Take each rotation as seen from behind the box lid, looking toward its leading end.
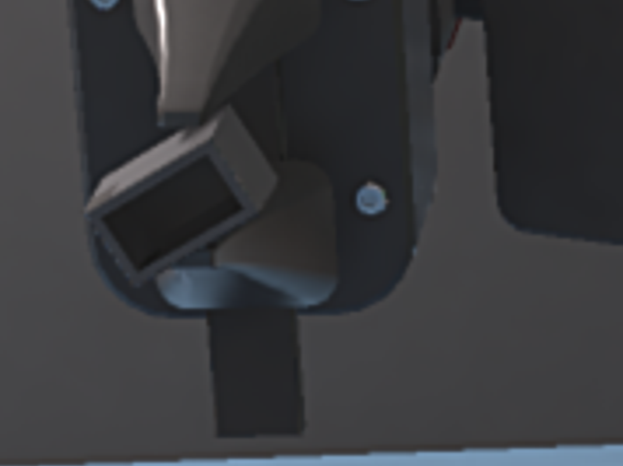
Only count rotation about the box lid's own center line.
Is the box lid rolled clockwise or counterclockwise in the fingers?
clockwise
